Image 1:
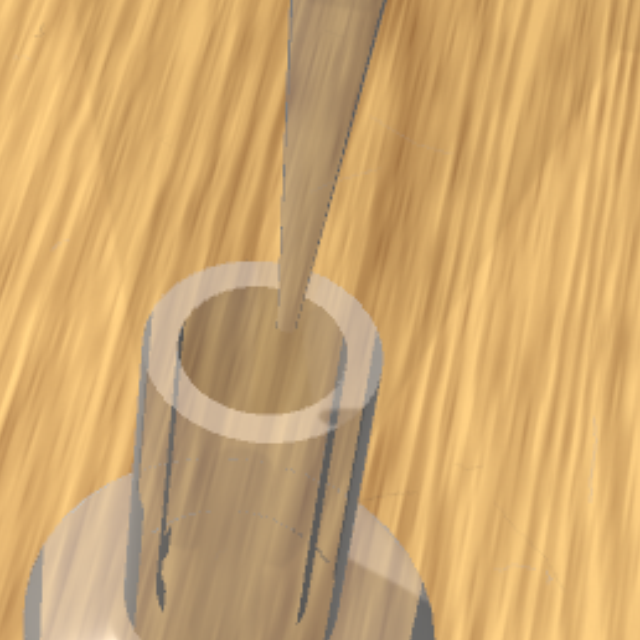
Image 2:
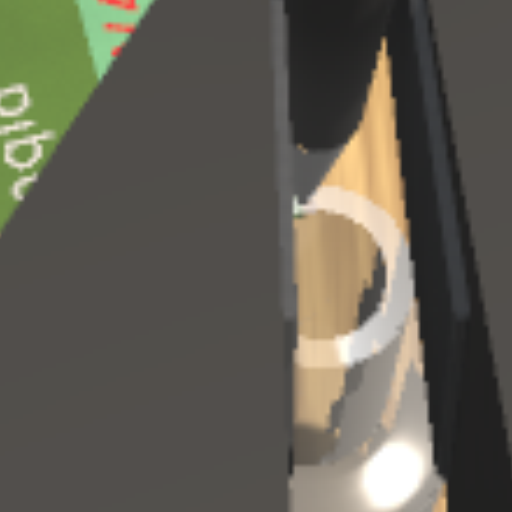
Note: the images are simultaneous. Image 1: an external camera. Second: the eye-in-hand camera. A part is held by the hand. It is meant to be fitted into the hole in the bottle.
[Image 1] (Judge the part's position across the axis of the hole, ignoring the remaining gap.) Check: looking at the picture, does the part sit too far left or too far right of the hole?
Too far right

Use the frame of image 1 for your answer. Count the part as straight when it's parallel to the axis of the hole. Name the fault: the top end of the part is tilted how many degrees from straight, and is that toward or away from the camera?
11 degrees away from the camera

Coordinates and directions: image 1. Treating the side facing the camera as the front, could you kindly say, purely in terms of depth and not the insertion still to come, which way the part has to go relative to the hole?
Toward the back

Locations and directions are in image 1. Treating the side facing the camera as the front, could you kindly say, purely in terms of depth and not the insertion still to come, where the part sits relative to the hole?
In front of it
